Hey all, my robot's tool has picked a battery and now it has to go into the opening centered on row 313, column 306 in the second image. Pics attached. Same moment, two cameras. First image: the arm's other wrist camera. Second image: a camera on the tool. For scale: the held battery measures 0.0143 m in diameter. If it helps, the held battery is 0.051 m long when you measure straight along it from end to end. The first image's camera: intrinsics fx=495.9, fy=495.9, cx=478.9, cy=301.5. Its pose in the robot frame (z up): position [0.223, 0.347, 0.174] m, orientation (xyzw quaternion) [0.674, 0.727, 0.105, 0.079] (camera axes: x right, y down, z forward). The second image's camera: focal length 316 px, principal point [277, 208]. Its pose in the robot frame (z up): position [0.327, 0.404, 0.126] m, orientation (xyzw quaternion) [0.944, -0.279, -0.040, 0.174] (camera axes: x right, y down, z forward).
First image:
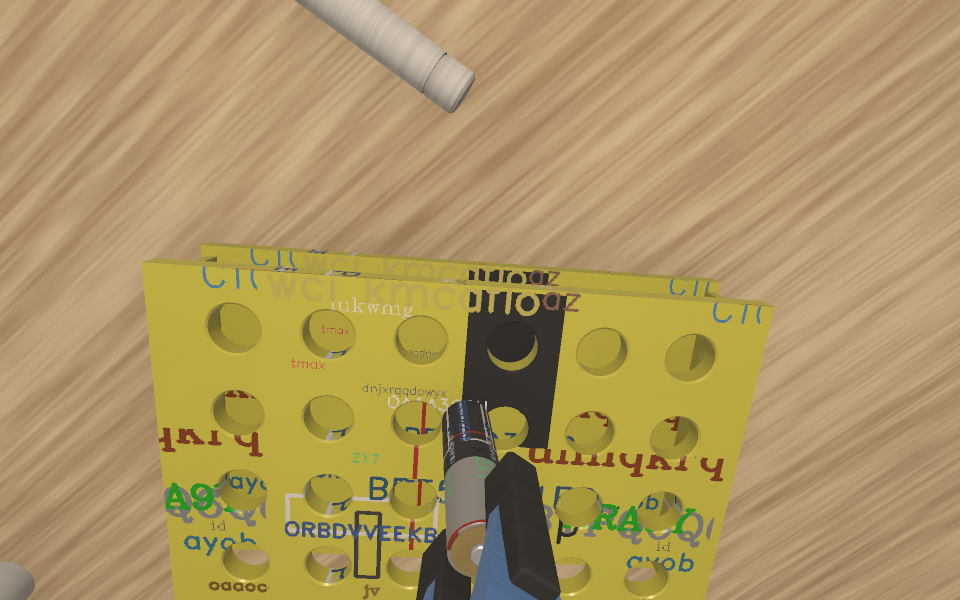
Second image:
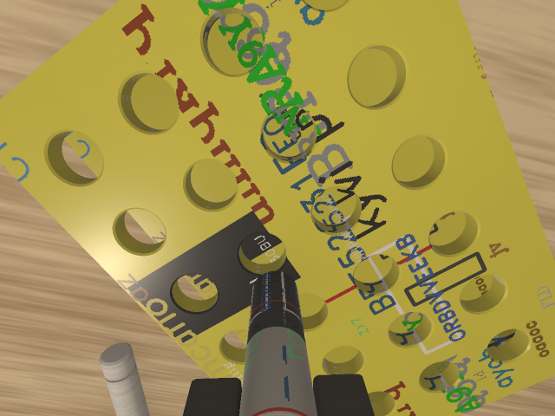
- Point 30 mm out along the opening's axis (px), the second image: [319, 392]
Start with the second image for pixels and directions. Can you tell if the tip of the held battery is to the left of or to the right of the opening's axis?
Left
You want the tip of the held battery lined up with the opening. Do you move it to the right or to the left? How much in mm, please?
10 mm right
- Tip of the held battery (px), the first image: [465, 420]
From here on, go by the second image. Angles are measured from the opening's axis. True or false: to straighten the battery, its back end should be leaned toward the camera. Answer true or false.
false
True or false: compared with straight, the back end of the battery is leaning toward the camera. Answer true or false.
true
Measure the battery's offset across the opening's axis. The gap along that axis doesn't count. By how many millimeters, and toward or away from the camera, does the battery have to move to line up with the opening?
11 mm away from the camera.
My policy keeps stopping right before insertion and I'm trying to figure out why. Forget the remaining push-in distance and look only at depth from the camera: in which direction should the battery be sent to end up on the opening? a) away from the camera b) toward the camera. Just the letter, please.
a
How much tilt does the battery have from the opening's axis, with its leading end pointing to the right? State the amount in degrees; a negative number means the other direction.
0
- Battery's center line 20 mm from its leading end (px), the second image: [275, 330]
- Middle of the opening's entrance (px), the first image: [416, 424]
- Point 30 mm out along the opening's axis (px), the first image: [405, 485]
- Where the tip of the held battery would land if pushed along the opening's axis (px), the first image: [465, 417]
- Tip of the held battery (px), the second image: [274, 290]
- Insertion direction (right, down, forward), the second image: [-0.02, -0.35, 0.94]
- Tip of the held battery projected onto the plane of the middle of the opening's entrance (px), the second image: [274, 287]
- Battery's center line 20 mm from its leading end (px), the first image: [470, 461]
